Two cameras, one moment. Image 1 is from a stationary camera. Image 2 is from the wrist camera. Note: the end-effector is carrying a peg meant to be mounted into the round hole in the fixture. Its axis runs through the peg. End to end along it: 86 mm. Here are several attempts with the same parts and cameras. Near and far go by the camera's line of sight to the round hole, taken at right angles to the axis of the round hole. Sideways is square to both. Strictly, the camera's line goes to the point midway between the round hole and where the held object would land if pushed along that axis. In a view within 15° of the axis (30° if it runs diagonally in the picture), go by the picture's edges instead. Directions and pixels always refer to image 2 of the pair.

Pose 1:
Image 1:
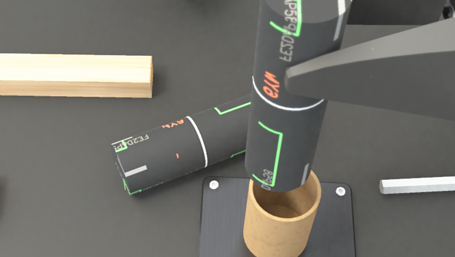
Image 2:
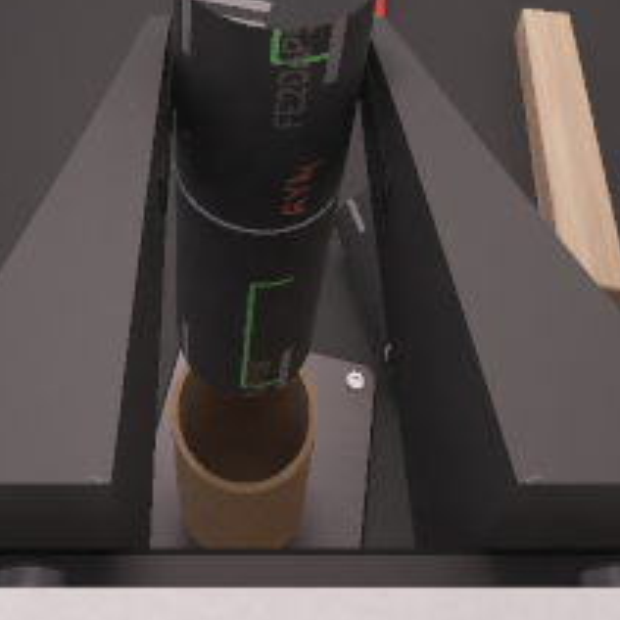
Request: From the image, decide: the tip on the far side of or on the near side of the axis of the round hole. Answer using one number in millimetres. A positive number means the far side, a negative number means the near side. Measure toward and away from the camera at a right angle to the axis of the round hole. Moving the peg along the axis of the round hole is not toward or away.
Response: +5.0
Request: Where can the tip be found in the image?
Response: [244, 325]
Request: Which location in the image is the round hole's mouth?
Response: [244, 407]
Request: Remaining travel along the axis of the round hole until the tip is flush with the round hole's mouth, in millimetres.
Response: 21.3 mm

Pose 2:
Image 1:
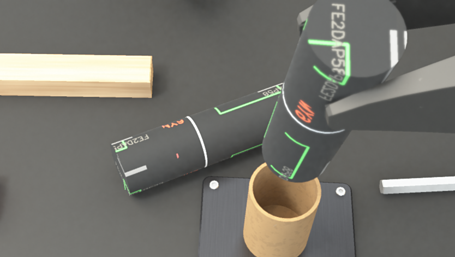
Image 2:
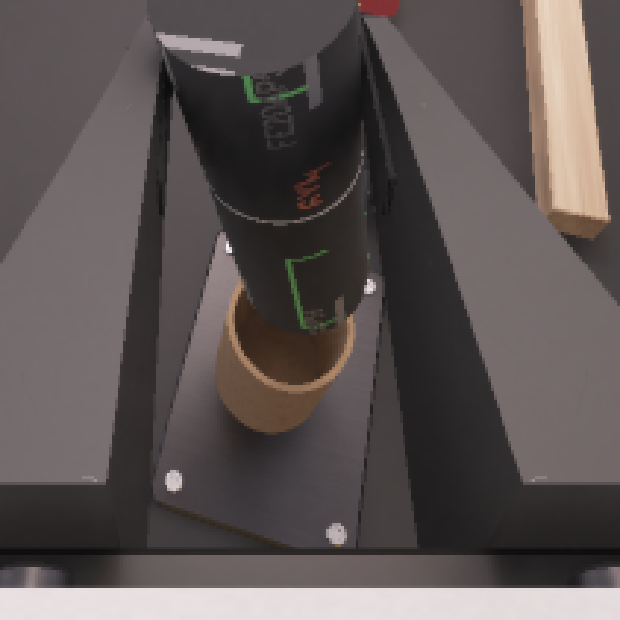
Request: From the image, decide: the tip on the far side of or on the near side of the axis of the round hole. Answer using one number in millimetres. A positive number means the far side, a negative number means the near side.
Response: -1.0
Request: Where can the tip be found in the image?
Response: [304, 266]
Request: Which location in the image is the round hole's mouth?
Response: [291, 320]
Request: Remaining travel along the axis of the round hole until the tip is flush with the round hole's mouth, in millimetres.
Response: 32.4 mm

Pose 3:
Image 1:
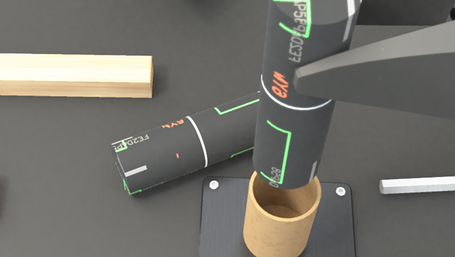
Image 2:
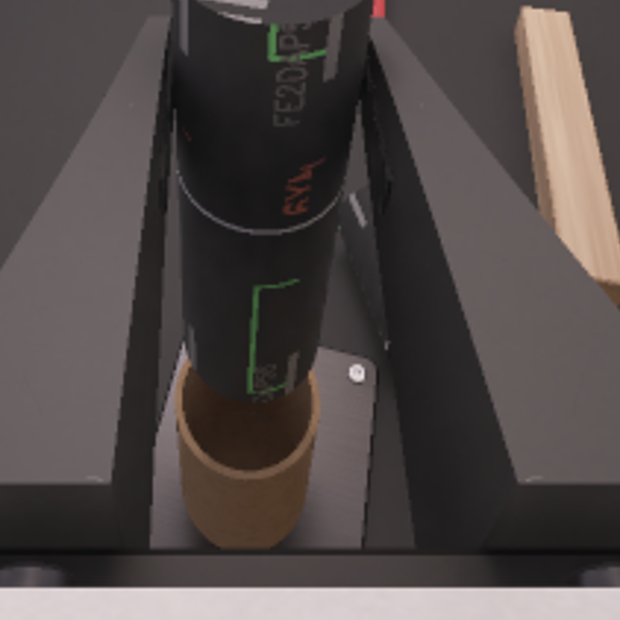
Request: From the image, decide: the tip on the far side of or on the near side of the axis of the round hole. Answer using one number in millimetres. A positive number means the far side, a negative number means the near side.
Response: +2.0
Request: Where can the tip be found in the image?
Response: [251, 330]
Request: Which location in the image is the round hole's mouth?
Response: [247, 396]
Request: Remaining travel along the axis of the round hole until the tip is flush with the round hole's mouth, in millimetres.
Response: 21.6 mm
